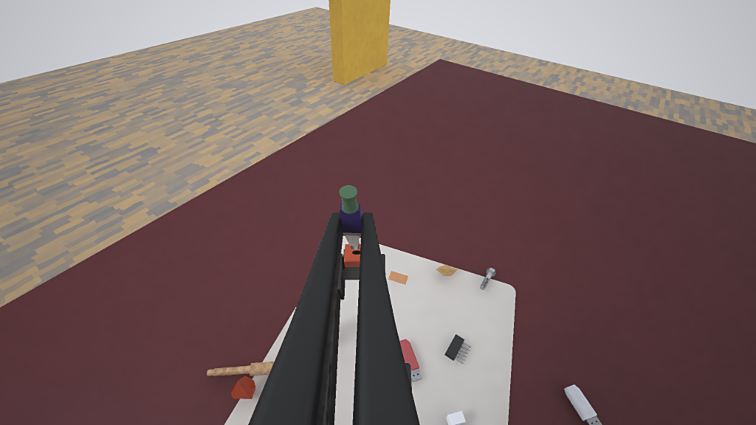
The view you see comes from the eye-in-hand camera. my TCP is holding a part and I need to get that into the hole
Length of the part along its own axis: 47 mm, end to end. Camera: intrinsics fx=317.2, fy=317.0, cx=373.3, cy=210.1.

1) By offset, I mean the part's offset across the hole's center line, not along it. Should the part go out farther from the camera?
Yes
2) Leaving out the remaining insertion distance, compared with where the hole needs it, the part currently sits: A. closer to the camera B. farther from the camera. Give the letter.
A
